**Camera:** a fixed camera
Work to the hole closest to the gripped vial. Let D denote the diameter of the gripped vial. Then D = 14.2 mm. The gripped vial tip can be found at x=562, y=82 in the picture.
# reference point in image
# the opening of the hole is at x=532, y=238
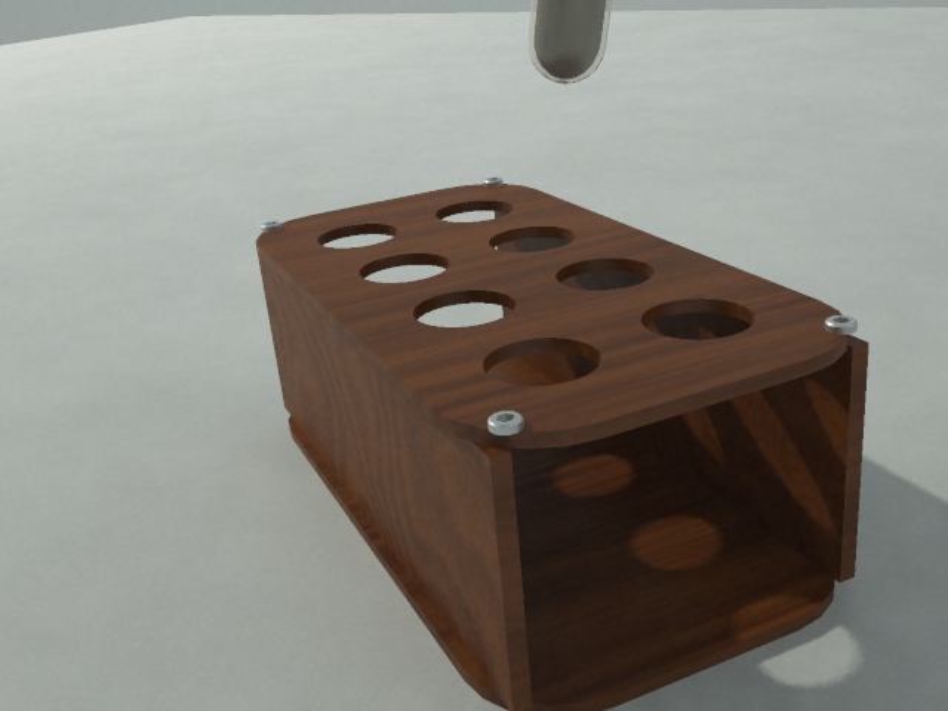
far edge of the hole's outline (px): x=532, y=226
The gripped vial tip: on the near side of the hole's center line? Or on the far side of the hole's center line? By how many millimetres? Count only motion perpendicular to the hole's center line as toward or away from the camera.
1.0 mm to the far side
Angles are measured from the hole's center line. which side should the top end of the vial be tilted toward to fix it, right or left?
left
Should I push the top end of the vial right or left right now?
Left
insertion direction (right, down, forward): [0.09, 0.92, 0.39]
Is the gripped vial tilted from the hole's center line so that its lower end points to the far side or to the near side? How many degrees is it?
3° to the far side
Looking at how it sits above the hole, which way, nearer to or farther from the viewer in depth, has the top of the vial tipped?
Toward the viewer
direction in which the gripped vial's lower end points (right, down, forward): [-0.08, 0.89, 0.45]
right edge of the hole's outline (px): x=575, y=235
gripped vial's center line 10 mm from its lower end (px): x=568, y=26
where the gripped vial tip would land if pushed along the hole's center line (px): x=570, y=234
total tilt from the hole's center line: 10°
